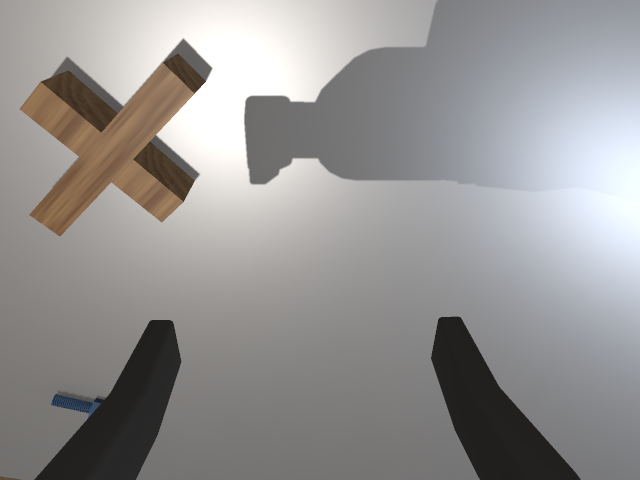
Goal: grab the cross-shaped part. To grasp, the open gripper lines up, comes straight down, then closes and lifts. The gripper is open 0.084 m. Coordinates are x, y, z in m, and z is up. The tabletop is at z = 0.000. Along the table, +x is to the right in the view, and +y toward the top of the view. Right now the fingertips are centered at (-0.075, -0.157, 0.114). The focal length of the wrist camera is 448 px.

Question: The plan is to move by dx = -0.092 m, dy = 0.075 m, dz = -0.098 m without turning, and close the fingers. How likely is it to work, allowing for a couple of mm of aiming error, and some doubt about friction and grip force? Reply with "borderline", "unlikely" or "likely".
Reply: unlikely
